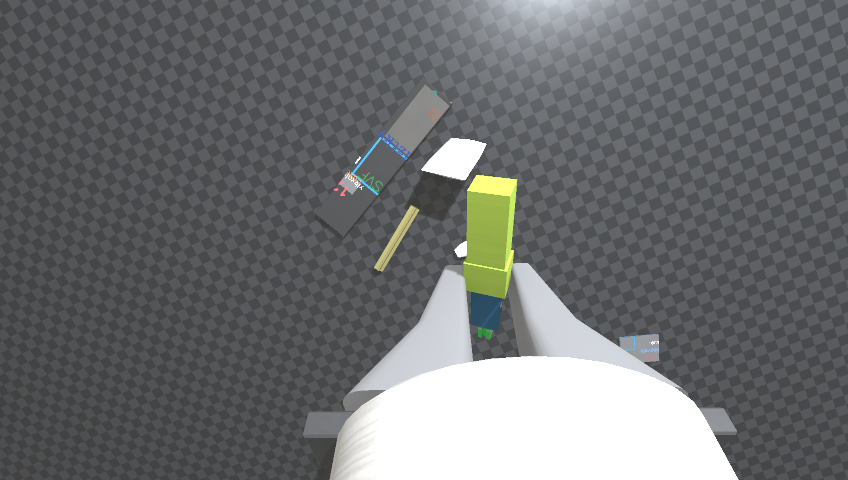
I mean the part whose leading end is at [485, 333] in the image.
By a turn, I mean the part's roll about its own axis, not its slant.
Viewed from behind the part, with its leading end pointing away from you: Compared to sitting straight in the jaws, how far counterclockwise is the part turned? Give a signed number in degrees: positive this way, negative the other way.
-19.8

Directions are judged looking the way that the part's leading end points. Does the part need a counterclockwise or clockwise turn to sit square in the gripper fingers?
counterclockwise
